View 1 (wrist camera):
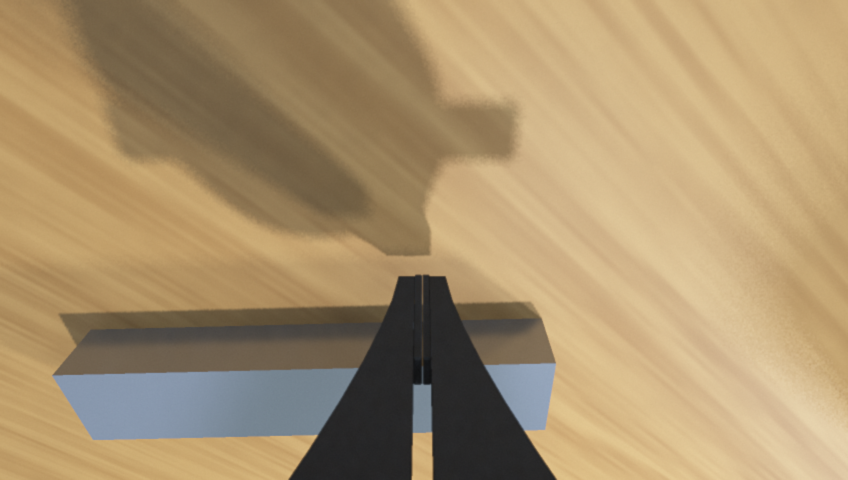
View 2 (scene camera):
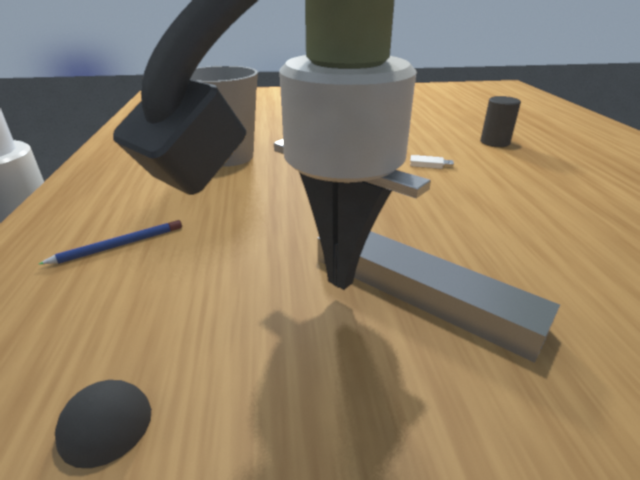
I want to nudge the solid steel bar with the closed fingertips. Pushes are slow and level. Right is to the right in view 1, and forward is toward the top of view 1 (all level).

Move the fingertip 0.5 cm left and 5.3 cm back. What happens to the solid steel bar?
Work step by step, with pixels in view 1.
The push goes from (422, 286) to (408, 402).
In view 1, it goes mostly down.
The center of mass is at (316, 379). Projected to the push's height, it's at (314, 388).
The push's line passes right of the center of mass.
Pushing down, right of the center of mass, turns it clockwise.
Answer: It slides, and turns clockwise by about 20° (seen from above).

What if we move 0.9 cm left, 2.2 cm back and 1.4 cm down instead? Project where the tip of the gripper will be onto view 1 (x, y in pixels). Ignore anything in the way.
(397, 310)
